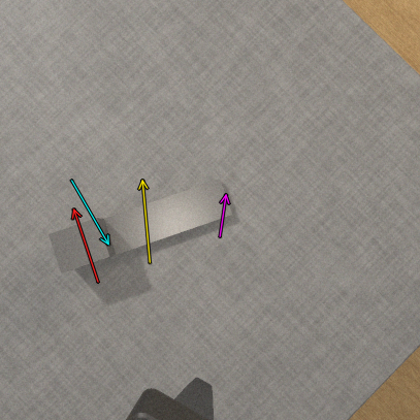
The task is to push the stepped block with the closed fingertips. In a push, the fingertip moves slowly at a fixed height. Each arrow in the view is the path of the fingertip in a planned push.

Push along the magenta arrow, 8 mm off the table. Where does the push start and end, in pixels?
From (219, 236) to (226, 195)

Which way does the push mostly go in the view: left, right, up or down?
up

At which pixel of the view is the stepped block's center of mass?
(117, 233)

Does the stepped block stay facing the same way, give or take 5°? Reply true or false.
false
